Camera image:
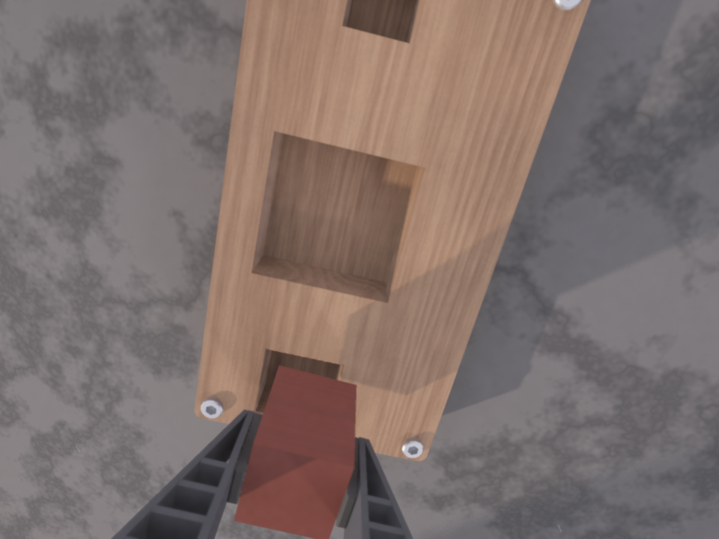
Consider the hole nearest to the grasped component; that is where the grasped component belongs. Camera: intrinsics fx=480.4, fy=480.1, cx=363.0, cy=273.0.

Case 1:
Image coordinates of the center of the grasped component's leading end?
[308, 407]

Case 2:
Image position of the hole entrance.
[298, 389]

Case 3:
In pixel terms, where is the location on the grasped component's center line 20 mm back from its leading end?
[299, 456]

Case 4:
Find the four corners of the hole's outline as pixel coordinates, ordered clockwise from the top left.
[266, 349], [342, 365], [327, 426], [255, 412]

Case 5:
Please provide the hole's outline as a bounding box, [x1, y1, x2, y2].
[255, 349, 342, 426]

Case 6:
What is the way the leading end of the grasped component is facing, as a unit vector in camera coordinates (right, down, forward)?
[0.00, -0.33, 0.94]

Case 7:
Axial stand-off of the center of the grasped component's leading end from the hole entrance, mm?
8.3 mm

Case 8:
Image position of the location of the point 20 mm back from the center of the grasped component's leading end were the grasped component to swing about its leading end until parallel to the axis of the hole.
[298, 458]

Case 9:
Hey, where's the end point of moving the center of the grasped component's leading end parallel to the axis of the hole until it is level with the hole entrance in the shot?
[311, 390]

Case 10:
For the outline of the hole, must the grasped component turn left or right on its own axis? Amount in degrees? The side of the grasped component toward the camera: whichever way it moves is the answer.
3° left

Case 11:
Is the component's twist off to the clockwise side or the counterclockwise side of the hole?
clockwise

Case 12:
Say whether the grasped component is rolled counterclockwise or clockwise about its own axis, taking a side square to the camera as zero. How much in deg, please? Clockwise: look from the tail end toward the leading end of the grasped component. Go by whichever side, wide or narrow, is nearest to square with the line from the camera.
5° clockwise

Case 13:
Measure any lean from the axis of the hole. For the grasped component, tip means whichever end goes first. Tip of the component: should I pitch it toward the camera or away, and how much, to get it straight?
Toward, 2°

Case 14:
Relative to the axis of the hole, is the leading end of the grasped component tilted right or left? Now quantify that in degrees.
0°
